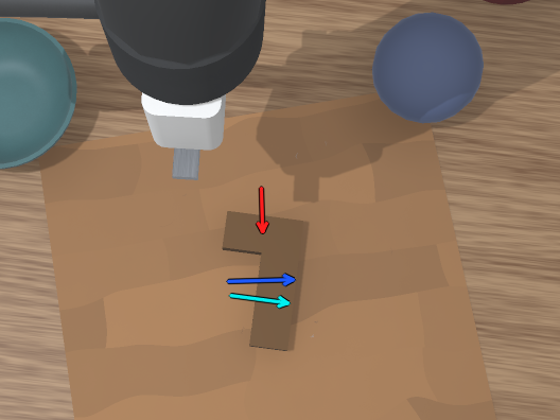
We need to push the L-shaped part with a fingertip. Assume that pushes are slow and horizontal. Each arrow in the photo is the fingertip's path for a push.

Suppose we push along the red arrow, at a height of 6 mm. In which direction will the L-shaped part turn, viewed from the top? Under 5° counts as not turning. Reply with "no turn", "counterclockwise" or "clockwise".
no turn
